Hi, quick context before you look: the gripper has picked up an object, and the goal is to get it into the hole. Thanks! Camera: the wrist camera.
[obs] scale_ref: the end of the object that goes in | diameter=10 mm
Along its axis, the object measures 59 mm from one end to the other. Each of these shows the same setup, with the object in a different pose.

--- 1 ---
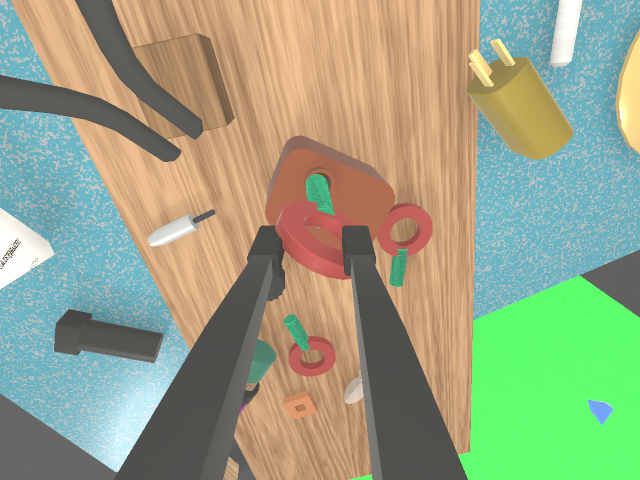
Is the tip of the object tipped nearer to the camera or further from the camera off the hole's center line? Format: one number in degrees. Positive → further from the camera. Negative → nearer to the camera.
-10
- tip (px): (316, 183)
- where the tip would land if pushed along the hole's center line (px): (314, 176)

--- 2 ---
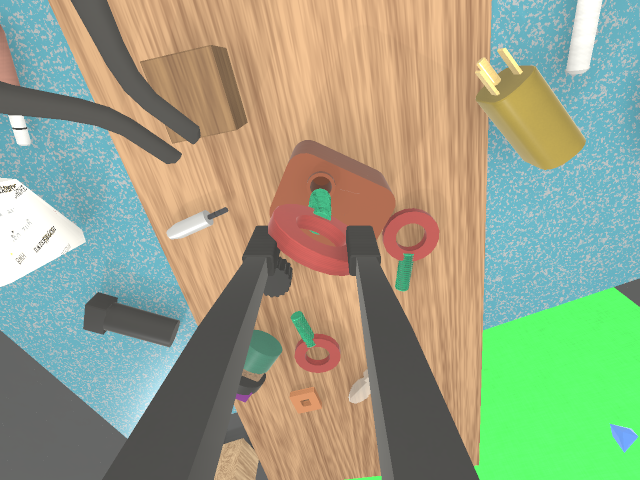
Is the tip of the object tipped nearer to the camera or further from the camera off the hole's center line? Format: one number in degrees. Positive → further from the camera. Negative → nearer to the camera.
0
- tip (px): (320, 198)
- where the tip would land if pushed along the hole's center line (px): (320, 187)

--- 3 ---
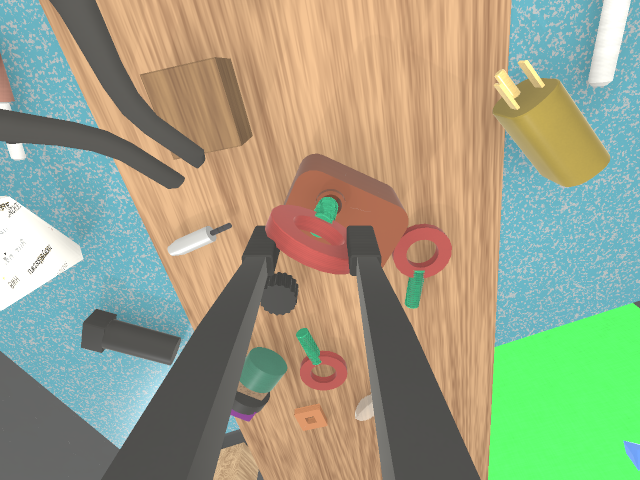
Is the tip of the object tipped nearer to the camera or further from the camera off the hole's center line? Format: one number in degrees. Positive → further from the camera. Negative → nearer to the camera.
6
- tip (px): (327, 206)
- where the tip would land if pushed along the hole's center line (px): (327, 203)

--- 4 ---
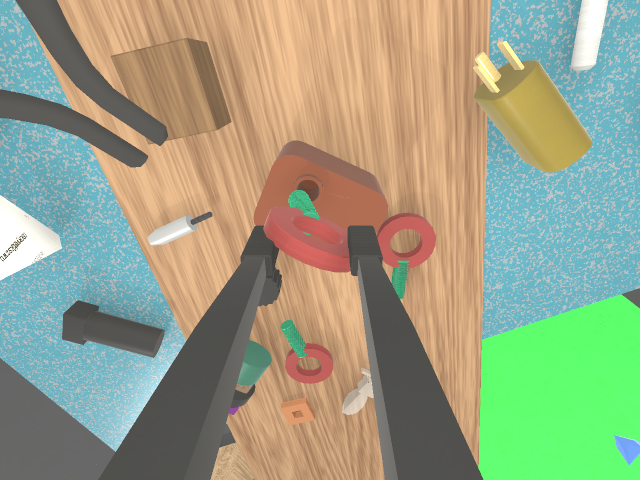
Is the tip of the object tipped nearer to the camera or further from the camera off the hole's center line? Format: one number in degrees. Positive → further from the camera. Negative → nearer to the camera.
3
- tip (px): (298, 199)
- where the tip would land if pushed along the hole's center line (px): (299, 195)

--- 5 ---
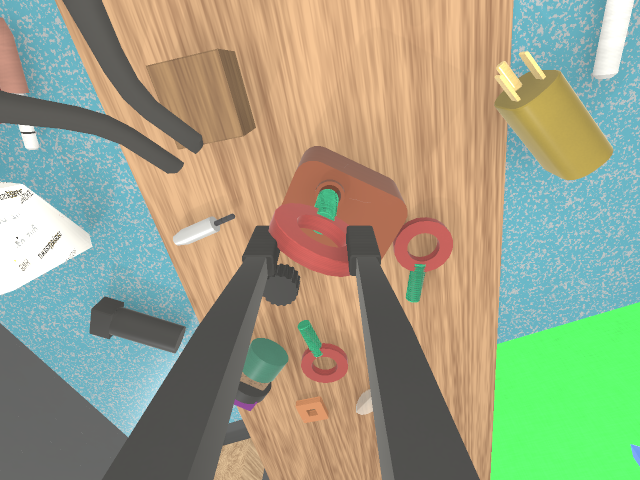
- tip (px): (328, 198)
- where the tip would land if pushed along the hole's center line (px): (328, 192)

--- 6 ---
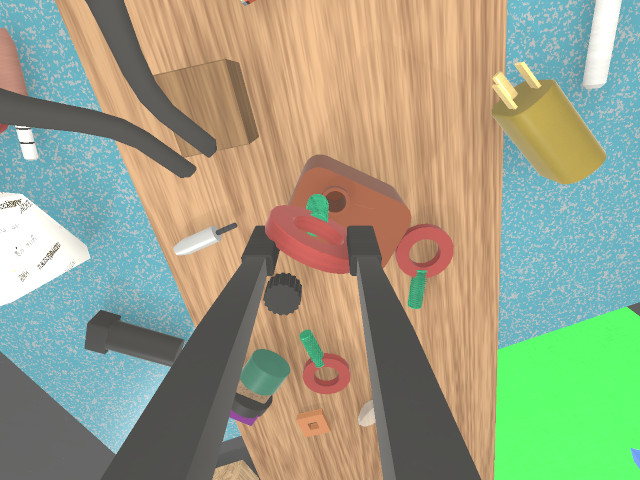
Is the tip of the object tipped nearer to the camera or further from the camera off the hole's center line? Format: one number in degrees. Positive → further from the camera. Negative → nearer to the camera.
1
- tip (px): (317, 203)
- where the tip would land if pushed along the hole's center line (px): (318, 197)

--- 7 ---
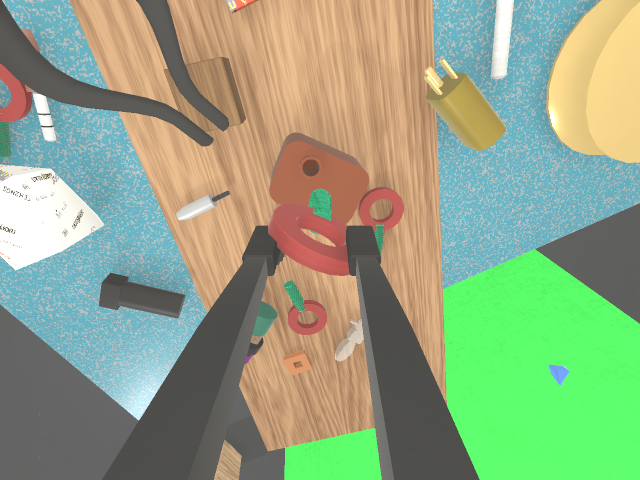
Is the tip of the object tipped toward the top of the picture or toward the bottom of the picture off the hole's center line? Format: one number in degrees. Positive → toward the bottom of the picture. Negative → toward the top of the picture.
-1
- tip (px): (320, 198)
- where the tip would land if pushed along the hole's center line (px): (311, 163)

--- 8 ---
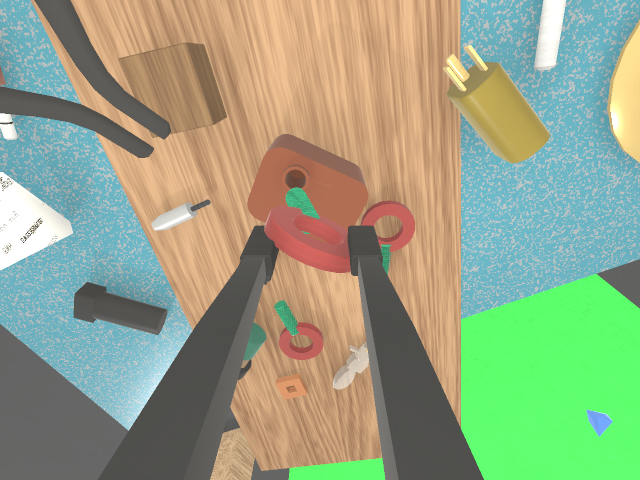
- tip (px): (295, 197)
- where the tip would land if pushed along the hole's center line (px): (300, 179)
